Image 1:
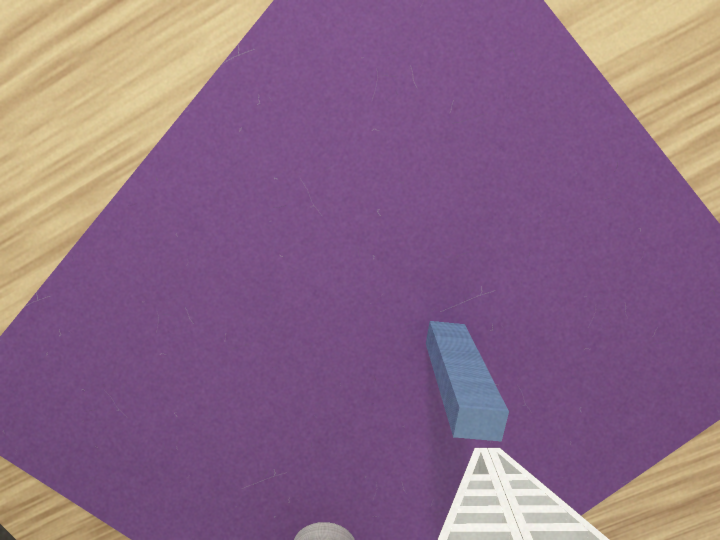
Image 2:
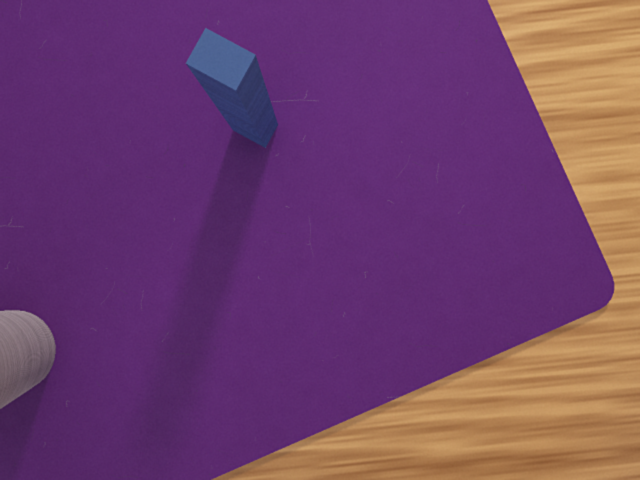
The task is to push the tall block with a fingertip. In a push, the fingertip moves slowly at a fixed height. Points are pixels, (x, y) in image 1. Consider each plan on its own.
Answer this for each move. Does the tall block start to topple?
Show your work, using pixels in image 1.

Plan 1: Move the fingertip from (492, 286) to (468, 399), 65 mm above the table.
Center of mass: (459, 371)
The push is 65 mm up, and the edge of the base is 8 mm past the center of mass.
Tipping takes table friction over about 0.1, and most tables have more.
Answer: Yes

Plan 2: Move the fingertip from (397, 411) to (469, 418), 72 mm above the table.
Center of mass: (459, 371)
The push is 72 mm up, and the edge of the base is 12 mm past the center of mass.
Tipping takes table friction over about 0.2, and most tables have more.
Answer: Yes
